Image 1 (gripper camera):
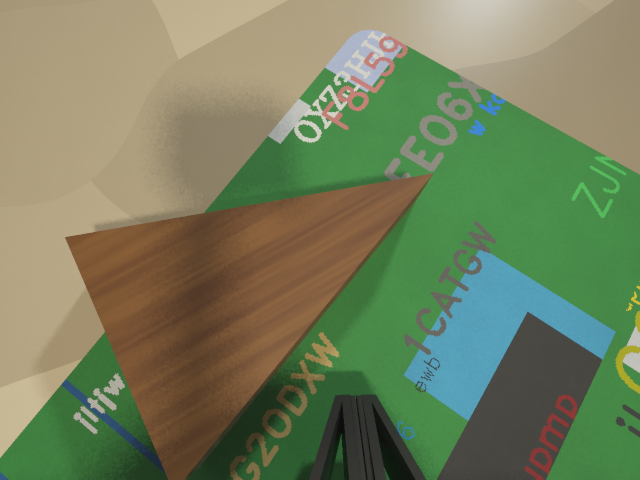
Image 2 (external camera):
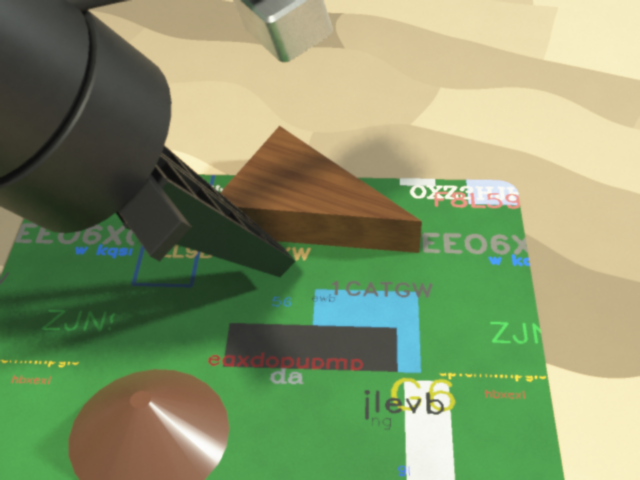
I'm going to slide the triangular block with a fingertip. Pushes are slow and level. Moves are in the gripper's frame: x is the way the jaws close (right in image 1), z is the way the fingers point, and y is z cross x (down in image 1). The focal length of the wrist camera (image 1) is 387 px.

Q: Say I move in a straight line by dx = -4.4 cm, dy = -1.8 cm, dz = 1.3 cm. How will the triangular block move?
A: It slides, and turns clockwise by about 35° (seen from above).
